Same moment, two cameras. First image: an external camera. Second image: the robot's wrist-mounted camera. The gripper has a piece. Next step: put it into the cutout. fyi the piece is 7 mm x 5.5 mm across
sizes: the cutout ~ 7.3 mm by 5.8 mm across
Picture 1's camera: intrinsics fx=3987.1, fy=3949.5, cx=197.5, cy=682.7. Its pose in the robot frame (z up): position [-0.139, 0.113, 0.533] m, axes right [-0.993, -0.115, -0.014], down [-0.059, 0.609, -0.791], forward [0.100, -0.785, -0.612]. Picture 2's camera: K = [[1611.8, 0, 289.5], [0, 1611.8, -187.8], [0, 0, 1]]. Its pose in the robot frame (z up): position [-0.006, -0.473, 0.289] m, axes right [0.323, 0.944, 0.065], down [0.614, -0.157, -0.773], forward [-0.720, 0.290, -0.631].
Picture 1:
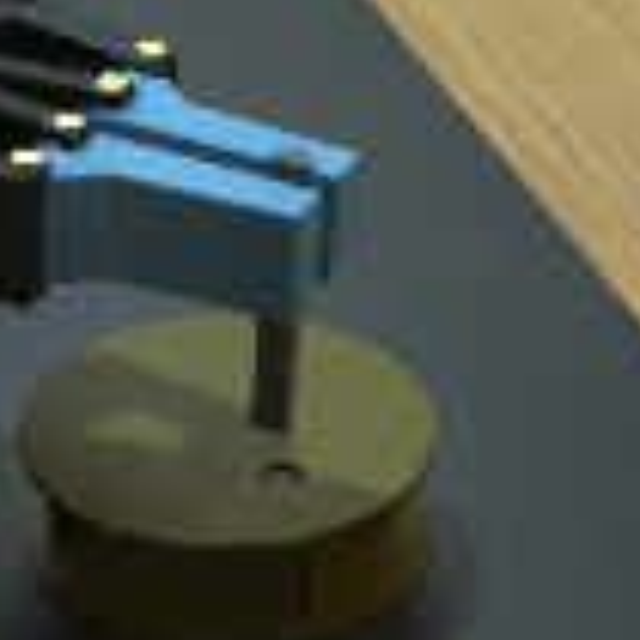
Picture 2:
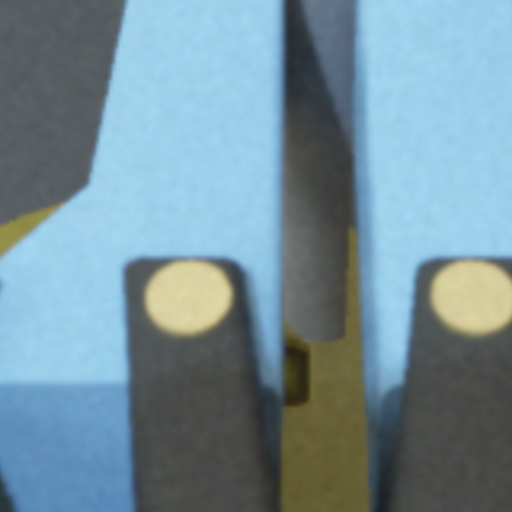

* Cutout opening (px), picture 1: [281, 475]
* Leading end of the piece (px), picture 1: [271, 425]
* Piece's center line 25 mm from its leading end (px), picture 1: [280, 296]
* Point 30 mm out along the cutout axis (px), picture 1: [281, 325]
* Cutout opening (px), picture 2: [288, 369]
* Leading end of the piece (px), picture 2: [322, 309]
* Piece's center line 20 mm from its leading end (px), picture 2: [325, 161]
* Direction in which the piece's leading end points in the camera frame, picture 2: [0.00, 0.80, 0.60]
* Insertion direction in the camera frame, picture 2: [-0.06, 0.77, 0.63]
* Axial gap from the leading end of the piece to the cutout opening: 11.4 mm
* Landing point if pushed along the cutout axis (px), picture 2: [313, 378]
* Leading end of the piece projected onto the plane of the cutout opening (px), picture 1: [271, 481]
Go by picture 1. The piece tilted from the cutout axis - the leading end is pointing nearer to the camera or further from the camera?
Nearer
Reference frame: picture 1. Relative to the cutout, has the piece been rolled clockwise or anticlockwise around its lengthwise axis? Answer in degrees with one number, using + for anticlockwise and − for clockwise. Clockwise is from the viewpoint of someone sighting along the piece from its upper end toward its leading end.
0
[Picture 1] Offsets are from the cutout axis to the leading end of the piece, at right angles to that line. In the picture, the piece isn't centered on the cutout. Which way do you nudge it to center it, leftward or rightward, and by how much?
Rightward, 1.8 mm
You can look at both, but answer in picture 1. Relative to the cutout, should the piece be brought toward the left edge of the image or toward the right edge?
It should be brought toward the right edge.
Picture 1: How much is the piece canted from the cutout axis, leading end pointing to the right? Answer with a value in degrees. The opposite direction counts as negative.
-4
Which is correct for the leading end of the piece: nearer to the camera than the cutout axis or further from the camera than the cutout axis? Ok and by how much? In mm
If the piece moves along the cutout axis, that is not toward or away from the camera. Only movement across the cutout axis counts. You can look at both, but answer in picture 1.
1.8 mm nearer
